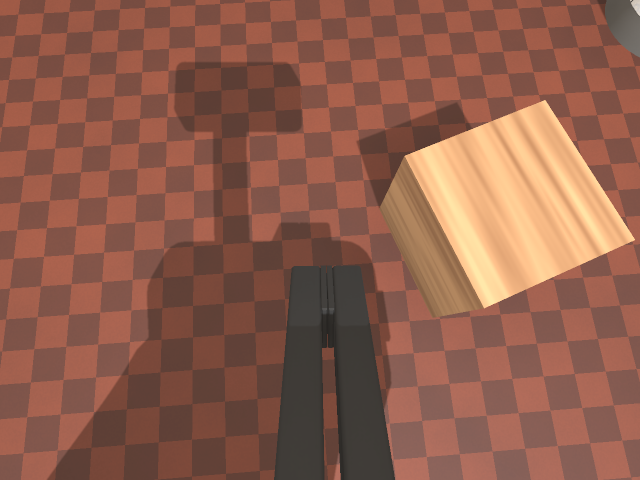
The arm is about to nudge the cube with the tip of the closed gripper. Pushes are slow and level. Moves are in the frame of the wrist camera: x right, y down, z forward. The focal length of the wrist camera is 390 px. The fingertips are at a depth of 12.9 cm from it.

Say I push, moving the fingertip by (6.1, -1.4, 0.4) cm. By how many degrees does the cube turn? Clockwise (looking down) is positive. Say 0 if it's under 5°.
-30

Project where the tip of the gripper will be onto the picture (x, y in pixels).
(503, 241)

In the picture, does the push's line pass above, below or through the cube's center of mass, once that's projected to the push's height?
Below it

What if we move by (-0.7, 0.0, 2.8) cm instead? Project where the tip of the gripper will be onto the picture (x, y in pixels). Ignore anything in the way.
(306, 276)

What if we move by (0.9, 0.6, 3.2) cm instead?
(346, 289)

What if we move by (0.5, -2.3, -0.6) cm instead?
(340, 212)
